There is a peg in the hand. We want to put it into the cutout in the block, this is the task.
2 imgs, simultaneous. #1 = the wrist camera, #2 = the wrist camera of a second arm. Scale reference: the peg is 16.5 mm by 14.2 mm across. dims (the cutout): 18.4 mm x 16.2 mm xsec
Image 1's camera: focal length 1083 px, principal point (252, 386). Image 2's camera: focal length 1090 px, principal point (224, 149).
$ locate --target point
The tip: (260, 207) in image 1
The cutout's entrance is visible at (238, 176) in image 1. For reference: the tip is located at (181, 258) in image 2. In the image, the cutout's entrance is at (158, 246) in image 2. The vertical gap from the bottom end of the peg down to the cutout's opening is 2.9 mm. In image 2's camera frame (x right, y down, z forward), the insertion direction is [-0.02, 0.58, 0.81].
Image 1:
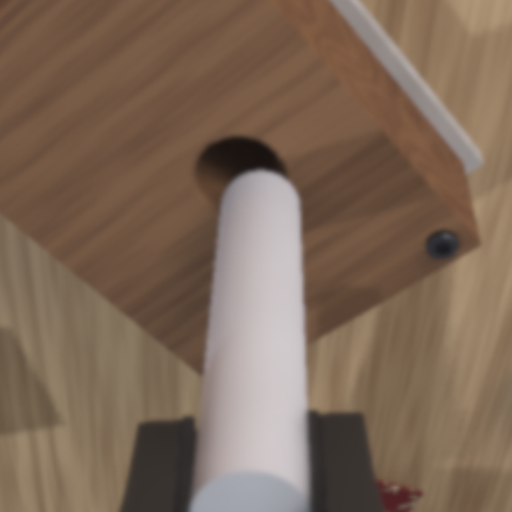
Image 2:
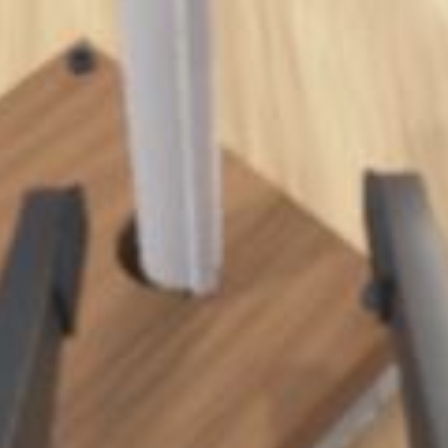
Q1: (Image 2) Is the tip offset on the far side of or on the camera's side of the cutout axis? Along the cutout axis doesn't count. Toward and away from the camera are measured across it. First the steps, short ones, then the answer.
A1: Image 2: tip at (181, 258), cutout at (158, 246)
Image 1: tip at (260, 207), cutout at (238, 176)
Let g be the gap along the axis, d the offset away from image 2's camera, and s the offset to the right in image 2
s ≈ 4.3 mm
In image 2 it looks -2.5 mm out along the axis: 0.51 g + 0.86 d - 0.02 s = -2.5
In image 1 it looks 5.4 mm out along the axis: 0.58 g - 0.82 d + 0.02 s = 5.4
Solving: g = 2.8 mm, d = -4.5 mm
=> Camera's side

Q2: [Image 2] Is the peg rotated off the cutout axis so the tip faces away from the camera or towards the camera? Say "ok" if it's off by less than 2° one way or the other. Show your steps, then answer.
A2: If it were straight, the peg would be seen about 30° from end-on
It's seen about 42° from end-on
Its rear end leans 42 - 30 = 12° away from the camera, so its tip points towards the camera
=> Towards

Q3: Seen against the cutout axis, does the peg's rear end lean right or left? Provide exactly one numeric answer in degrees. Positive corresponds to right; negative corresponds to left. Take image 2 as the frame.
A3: -1

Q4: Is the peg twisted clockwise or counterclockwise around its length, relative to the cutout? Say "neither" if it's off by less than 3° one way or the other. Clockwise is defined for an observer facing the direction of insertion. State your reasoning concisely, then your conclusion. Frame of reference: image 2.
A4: Across its tip, its midline runs from (147, 273) to (214, 243)
Matched to the cutout, that would run from (153, 280) to (208, 237)
So it's rolled about 16° clockwise
=> Clockwise
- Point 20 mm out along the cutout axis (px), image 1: (236, 246)
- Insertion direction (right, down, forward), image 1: [0.01, -0.72, 0.69]
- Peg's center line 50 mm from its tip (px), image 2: (167, 37)
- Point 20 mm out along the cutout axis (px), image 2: (154, 187)
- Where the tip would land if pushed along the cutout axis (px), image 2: (181, 266)
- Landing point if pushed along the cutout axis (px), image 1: (260, 198)
